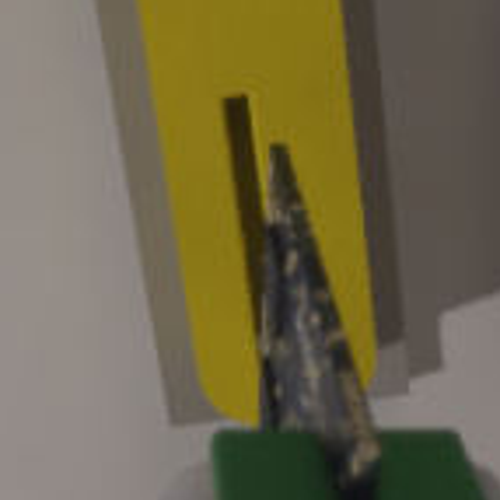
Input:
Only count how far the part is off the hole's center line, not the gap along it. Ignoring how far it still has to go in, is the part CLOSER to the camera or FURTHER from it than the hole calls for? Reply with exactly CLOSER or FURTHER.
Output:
CLOSER
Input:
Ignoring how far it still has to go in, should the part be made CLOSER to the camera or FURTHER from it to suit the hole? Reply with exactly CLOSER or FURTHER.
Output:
FURTHER
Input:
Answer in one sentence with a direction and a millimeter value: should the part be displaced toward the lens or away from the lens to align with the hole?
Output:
It should be displaced 1 mm away from the lens.
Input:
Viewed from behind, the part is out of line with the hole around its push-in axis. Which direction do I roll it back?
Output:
Counterclockwise
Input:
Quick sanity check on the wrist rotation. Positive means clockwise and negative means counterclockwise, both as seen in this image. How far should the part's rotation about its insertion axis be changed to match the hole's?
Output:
-9°
